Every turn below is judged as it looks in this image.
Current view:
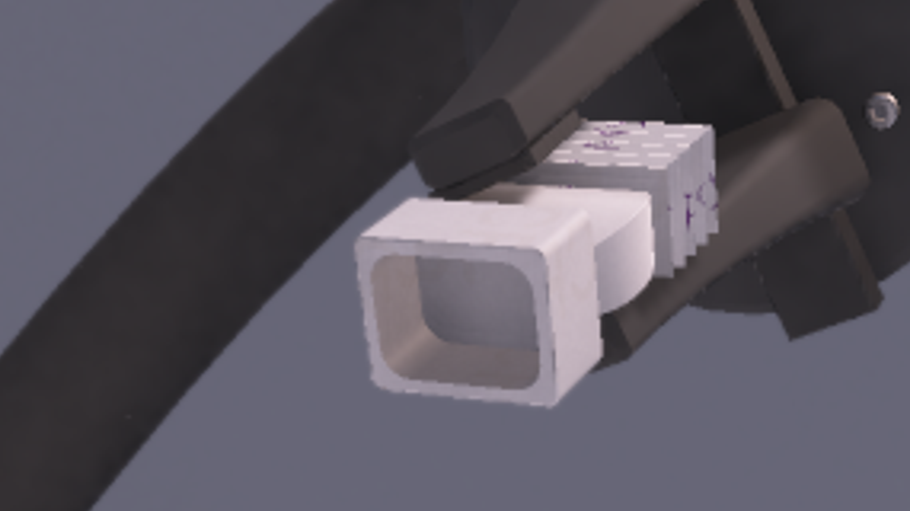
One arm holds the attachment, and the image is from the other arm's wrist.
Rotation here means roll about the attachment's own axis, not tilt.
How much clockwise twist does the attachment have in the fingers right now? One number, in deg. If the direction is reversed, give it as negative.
23
